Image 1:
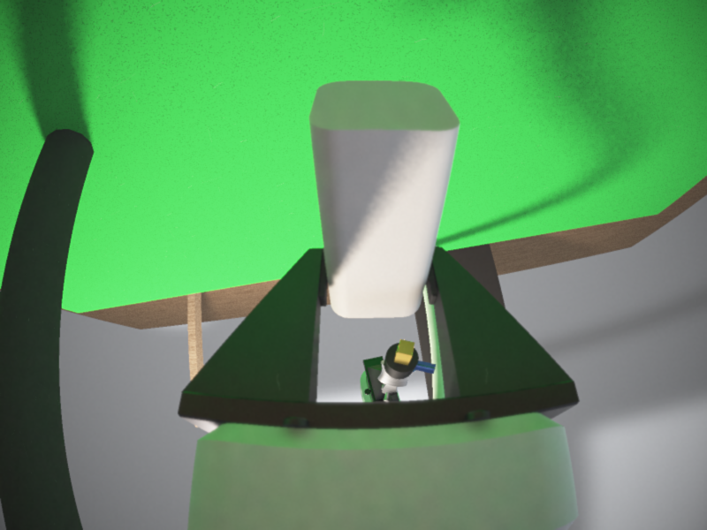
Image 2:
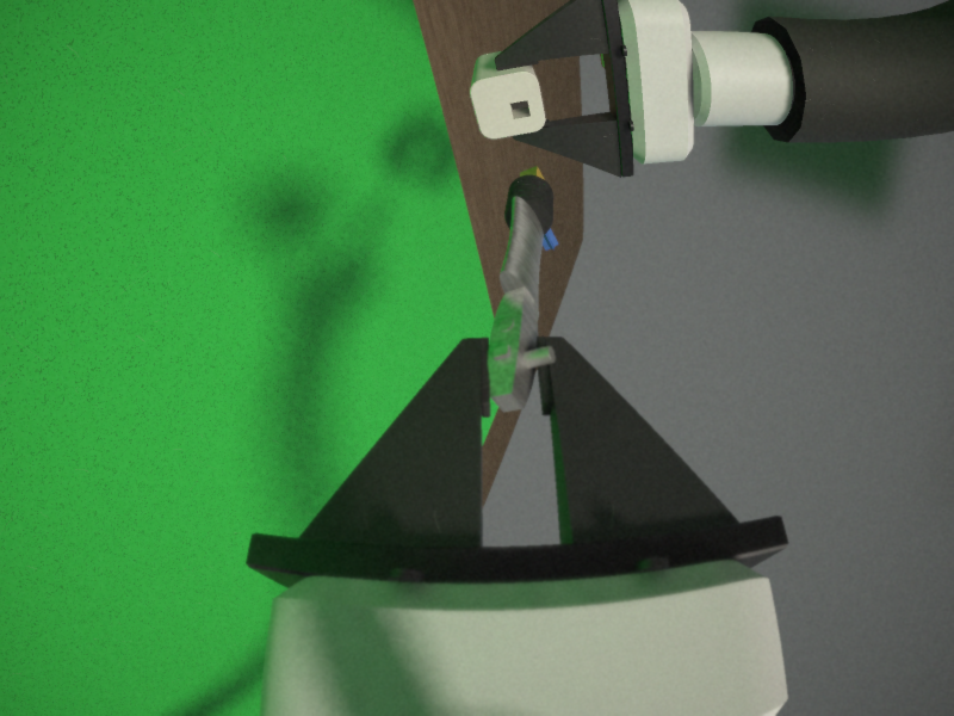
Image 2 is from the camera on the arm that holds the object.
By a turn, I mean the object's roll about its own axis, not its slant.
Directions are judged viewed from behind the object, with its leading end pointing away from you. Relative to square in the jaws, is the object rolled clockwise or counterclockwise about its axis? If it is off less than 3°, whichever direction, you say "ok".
counterclockwise
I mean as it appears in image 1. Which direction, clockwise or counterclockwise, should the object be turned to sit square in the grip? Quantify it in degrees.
counterclockwise, 28°
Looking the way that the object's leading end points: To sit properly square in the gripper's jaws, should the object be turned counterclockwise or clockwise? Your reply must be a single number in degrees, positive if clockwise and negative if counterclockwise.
28
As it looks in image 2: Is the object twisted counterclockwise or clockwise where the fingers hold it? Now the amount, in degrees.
counterclockwise, 28°
